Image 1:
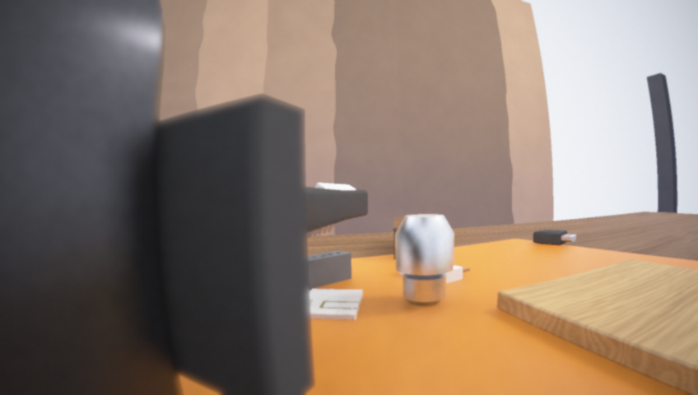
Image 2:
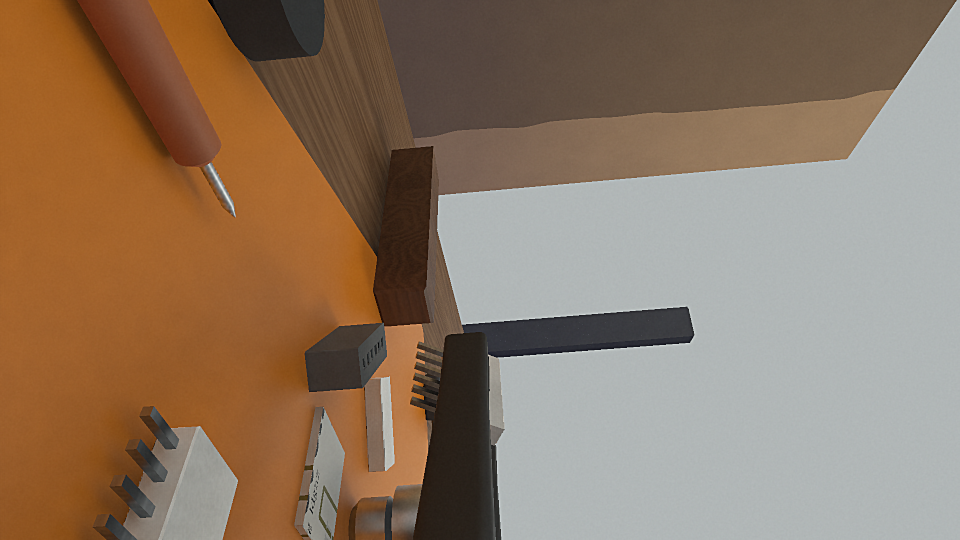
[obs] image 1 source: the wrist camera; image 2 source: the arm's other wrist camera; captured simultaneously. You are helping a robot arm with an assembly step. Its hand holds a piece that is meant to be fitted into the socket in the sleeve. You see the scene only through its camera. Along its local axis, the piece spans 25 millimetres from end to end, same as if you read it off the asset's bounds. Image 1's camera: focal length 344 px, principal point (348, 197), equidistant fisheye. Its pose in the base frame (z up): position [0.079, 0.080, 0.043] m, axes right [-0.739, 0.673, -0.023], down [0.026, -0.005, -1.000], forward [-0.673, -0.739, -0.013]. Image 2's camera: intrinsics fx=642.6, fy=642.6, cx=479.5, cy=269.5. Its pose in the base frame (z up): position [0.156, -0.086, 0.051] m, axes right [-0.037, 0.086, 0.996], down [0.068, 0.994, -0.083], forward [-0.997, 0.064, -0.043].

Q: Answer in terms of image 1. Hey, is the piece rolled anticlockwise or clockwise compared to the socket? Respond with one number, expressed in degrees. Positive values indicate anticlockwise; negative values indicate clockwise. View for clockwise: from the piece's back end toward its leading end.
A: 22

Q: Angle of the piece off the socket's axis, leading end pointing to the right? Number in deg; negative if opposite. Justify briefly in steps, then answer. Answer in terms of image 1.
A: Leading end at (316, 234)
20 mm back along its center line: (334, 197)
If it were straight, that would be at (315, 192)
The difference has a component of 18.9 px to the right
At about 2.17 px/mm, that's 18.9 / 2.17 = 8.7 mm
Its back end leans asin(8.7 / 20) = 26° that way, so its leading end points to the left
=> -26

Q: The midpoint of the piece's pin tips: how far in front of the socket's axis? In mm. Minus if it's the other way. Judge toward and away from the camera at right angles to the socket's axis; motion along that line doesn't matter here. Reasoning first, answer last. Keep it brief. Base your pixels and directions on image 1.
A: Image 1: leading end at (316, 234), socket at (318, 256)
Image 2: leading end at (414, 370), socket at (374, 352)
Let g be the gap along the axis, d the offset away from image 1's camera, and s the offset to the right in image 1
s ≈ -0.5 mm
In image 1 it looks 10.3 mm out along the axis: 0.98 g + 0.18 d = 10.3
In image 2 it looks 5.8 mm across the axis (down is positive): -0.89 d + 0.45 s = 5.8
Solving: g = 11.8 mm, d = -6.8 mm
=> 6.8

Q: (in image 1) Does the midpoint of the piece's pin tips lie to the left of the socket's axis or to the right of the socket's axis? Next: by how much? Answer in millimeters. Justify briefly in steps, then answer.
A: Leading end at (316, 234), socket at (318, 256)
Gap along the axis ≈ 11.7 mm
Pushed straight in, it lands at (317, 259)
Its miss has a component of 1.1 px to the left
Scale that way ≈ 2.07 px/mm
Offset = 1.1 / 2.07 = 0.5 mm
=> left, 0.5 mm

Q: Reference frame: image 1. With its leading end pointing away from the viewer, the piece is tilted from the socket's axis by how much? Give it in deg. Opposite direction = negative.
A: 15

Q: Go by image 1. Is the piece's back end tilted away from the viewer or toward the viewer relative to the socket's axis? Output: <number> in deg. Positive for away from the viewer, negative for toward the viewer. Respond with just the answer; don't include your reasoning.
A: -15
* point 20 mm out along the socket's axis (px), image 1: (317, 216)
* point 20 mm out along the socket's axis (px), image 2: (444, 346)
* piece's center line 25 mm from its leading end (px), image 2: (497, 399)
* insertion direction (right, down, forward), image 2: [-1.00, 0.08, 0.04]
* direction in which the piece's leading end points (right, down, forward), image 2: [-0.91, -0.36, -0.20]
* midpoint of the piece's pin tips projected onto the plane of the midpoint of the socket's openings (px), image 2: (372, 373)
